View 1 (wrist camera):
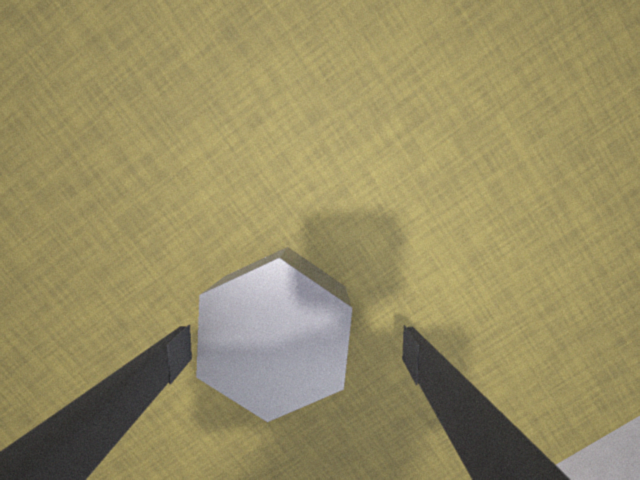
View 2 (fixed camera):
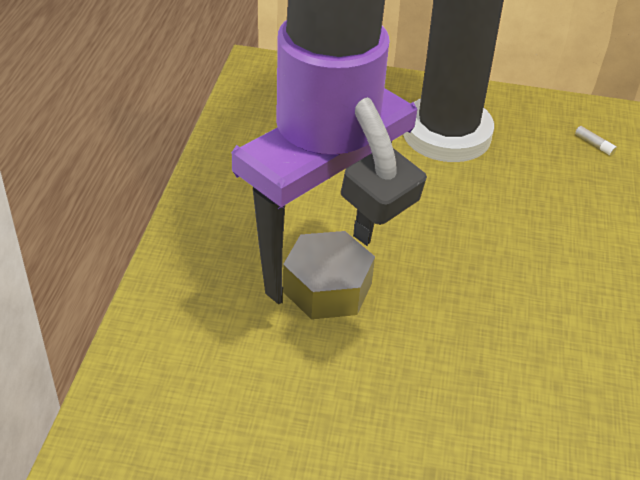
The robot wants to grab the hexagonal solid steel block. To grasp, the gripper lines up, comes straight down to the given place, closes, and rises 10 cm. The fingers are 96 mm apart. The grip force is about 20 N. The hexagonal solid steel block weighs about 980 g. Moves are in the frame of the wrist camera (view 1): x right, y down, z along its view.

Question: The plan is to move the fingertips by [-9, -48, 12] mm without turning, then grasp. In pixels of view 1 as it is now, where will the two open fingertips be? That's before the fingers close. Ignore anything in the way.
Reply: [184, 236] and [377, 237]

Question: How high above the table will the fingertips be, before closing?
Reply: 11 mm

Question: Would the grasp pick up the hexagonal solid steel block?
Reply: No

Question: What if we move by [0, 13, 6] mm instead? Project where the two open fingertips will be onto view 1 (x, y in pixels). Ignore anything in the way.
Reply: [196, 365] and [399, 365]

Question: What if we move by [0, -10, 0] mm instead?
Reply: [191, 319] and [402, 319]
